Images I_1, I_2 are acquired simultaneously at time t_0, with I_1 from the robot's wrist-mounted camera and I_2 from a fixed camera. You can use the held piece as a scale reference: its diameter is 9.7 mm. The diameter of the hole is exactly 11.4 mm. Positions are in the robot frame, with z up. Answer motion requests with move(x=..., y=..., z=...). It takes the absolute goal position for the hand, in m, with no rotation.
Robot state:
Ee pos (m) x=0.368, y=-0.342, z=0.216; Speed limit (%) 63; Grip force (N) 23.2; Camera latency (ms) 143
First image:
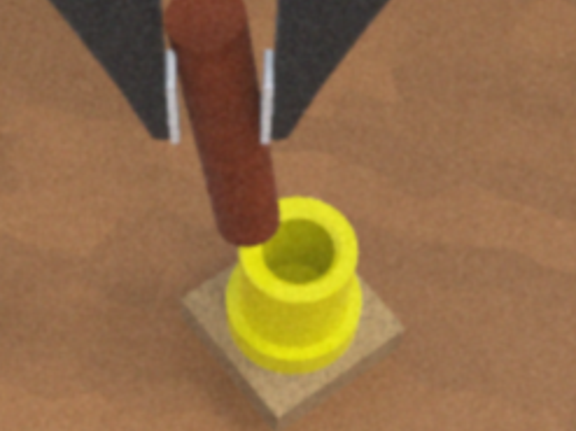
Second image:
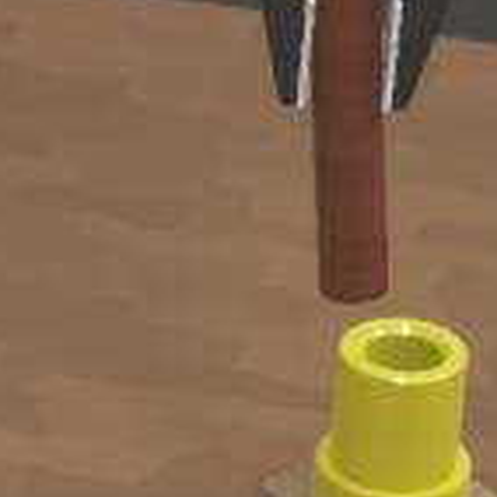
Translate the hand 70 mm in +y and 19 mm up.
move(x=0.368, y=-0.272, z=0.235)

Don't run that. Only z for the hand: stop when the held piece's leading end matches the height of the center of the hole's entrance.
move(x=0.368, y=-0.342, z=0.207)
